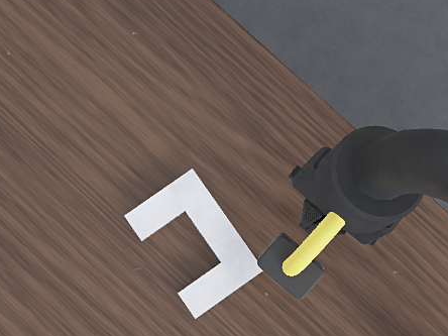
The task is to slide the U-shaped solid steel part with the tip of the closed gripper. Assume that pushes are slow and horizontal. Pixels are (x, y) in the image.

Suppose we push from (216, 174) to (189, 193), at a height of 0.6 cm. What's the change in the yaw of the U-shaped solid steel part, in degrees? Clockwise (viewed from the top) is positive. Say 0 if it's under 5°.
-15
